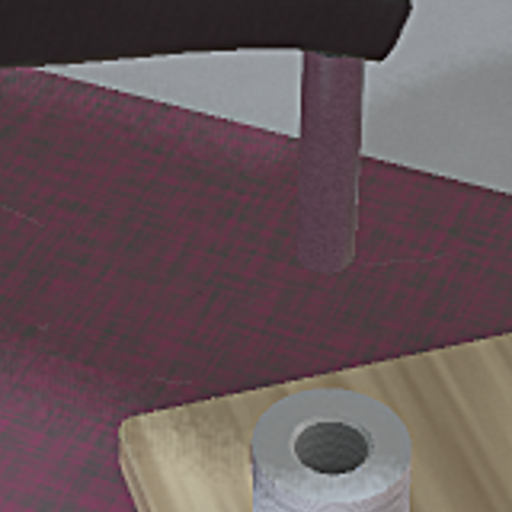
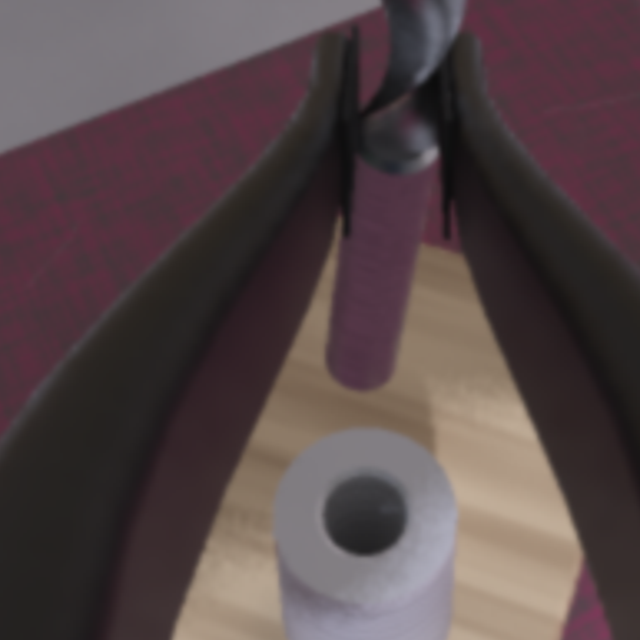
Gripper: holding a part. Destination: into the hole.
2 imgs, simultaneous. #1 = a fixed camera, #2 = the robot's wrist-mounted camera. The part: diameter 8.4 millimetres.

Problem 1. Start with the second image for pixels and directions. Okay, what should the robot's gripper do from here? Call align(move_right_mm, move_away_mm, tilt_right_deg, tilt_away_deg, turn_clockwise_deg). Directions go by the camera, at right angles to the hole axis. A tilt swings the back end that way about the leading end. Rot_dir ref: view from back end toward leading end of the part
align(0.0, 1.8, -5, 3, 0)
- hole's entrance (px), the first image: (331,444)
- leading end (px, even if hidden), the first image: (324,255)
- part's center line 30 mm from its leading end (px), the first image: (331,104)
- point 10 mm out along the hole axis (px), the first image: (332,396)
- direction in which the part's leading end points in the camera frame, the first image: [0.06, 0.77, 0.64]
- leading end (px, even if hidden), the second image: (360,360)
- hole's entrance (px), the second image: (364,512)
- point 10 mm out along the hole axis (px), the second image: (363,473)
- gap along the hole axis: 38.8 mm
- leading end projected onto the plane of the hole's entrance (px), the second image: (365,525)
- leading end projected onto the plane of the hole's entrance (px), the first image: (322,449)
